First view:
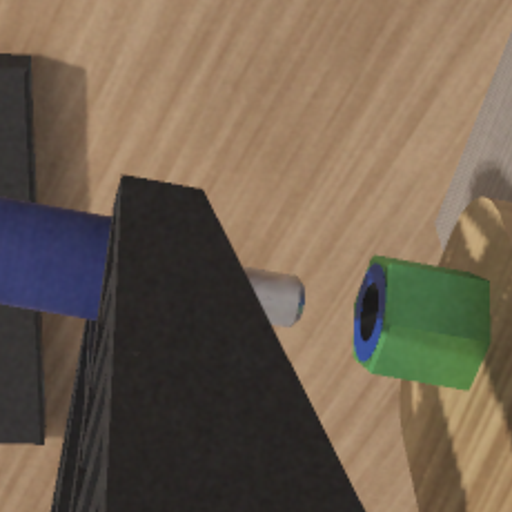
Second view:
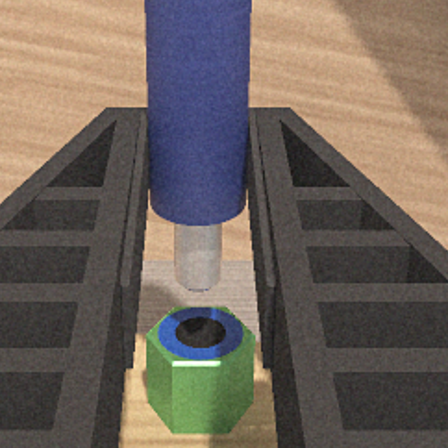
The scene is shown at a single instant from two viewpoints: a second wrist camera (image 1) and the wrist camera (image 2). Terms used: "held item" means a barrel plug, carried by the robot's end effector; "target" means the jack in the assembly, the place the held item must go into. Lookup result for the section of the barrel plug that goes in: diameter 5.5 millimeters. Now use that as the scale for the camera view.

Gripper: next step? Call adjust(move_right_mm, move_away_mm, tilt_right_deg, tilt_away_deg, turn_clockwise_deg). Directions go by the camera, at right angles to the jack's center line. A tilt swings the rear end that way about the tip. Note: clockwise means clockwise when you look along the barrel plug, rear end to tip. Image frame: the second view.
adjust(0.3, 0.2, 0, 0, 0)
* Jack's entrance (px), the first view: (369,312)
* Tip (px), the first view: (300,303)
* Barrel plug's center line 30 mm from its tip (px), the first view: (18,253)
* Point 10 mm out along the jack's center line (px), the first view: (277,295)
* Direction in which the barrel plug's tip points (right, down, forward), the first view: [0.98, 0.19, 0.08]
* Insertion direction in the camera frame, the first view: [0.98, 0.19, 0.07]
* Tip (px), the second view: (198,282)
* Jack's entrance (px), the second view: (200,332)
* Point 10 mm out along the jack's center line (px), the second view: (200,263)
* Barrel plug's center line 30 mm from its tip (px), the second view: (198,41)
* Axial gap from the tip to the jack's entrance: 7 mm
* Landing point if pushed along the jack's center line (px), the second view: (198,333)
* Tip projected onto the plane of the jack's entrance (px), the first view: (368,315)
